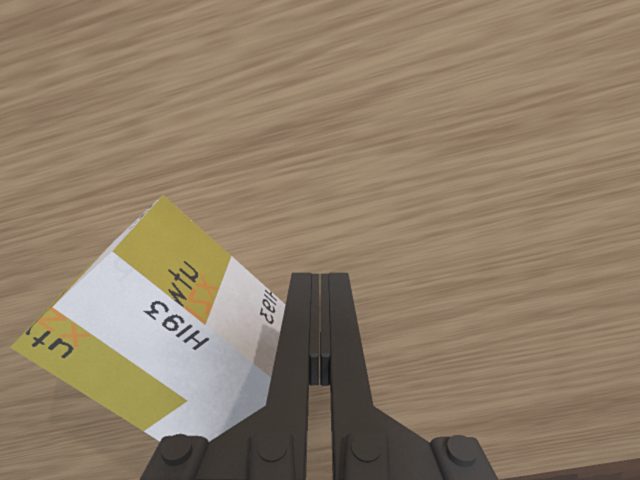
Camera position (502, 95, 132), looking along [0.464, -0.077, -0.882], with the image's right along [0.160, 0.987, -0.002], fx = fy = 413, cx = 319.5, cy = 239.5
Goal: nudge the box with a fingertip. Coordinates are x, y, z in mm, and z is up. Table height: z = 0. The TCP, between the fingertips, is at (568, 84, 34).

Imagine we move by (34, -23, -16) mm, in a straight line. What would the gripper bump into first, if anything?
The box
